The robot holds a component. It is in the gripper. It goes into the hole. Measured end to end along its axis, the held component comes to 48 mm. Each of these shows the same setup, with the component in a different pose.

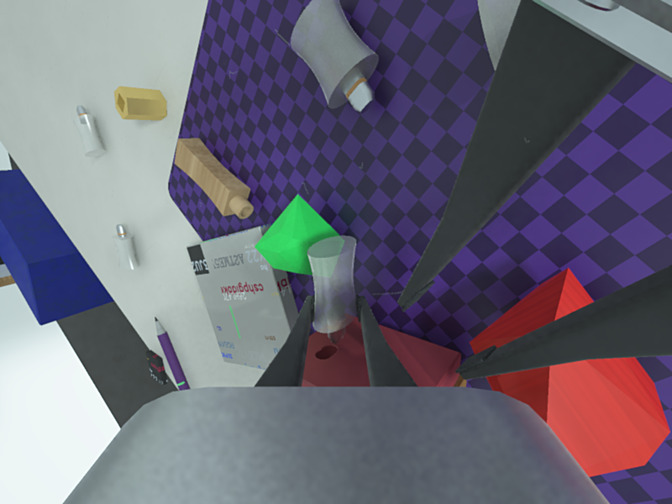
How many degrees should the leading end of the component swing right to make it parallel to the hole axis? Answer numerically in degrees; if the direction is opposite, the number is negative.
-1

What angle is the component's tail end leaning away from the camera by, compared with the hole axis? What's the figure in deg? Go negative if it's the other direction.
-1

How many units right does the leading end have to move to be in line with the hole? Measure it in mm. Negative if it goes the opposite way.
-5.2

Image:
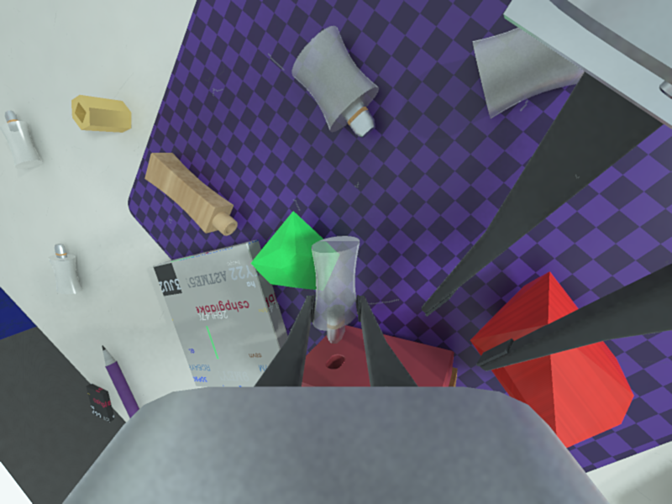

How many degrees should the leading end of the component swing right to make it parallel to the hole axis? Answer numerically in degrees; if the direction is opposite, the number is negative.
0

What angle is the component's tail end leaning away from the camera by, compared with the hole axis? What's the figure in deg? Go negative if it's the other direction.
0

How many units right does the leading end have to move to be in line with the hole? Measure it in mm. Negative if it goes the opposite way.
-0.1

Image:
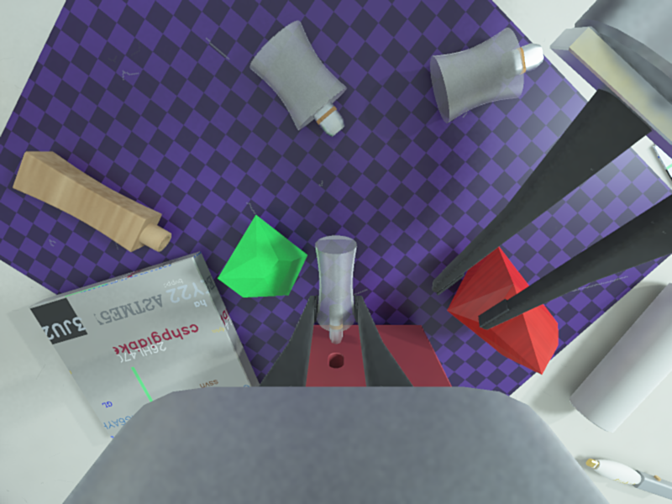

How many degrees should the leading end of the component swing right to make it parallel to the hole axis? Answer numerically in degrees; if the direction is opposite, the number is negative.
0

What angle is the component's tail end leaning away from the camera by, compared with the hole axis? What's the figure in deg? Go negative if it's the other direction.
0

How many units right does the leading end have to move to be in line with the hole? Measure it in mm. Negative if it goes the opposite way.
0.0

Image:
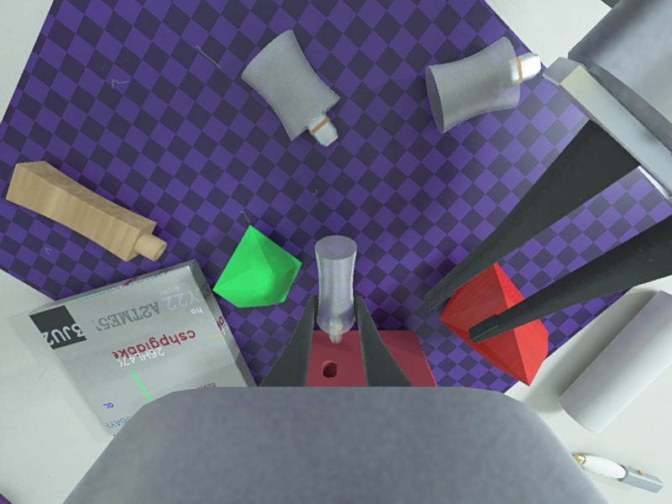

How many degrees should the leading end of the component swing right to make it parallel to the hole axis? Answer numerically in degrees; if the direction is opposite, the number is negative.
0

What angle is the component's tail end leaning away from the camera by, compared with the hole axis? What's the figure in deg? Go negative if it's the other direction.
-2

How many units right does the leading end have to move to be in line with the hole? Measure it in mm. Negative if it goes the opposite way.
-3.2

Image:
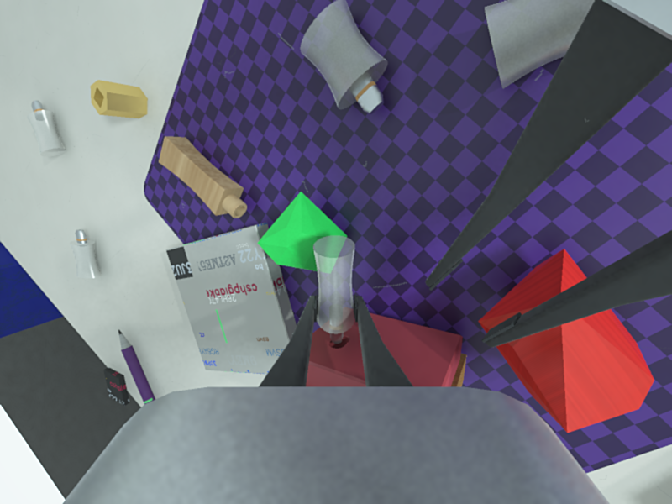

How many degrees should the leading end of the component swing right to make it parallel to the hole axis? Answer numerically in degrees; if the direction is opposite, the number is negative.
-2

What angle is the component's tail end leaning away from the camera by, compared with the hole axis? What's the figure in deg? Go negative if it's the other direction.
-3

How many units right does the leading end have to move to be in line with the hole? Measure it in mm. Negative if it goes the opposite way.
1.4

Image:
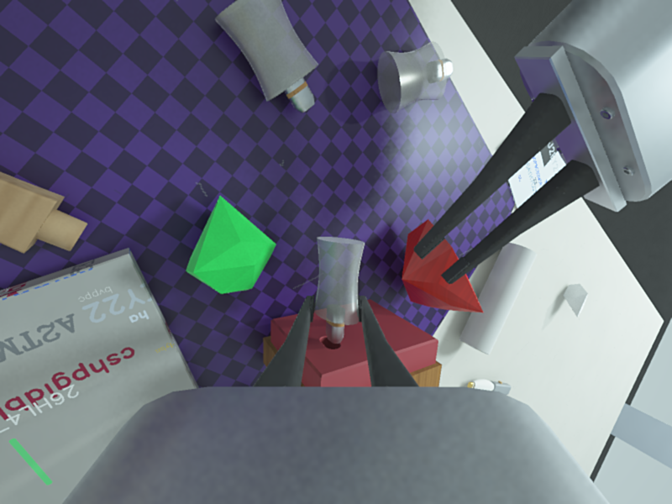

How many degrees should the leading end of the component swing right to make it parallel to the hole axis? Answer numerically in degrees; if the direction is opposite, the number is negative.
0

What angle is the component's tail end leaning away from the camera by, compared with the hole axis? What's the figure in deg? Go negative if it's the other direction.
7

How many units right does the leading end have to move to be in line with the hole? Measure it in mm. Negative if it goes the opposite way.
-1.9

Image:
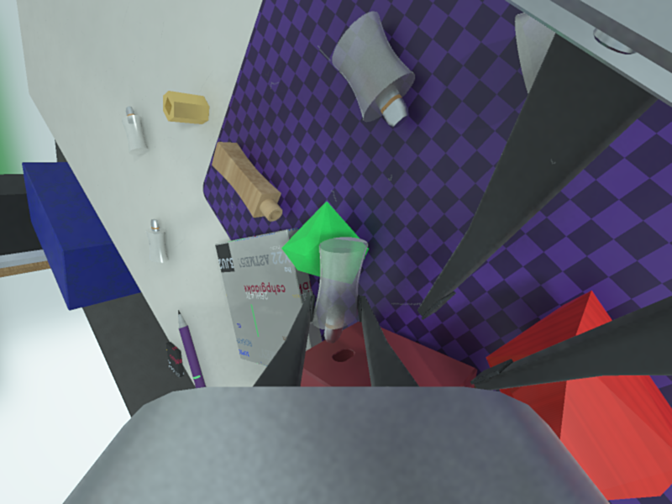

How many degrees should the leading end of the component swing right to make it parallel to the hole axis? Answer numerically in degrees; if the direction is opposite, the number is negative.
5

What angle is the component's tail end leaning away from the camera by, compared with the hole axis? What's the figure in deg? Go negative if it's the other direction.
0

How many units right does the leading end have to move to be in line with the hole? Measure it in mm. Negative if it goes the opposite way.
5.5

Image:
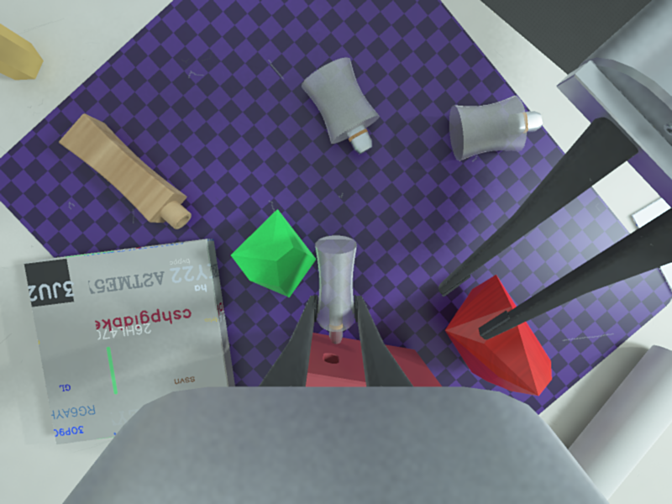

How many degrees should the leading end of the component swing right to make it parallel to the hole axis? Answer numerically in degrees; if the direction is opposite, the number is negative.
-9

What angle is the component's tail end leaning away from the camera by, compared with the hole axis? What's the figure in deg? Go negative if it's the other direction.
-14

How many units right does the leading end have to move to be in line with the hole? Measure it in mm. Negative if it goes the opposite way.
-0.7
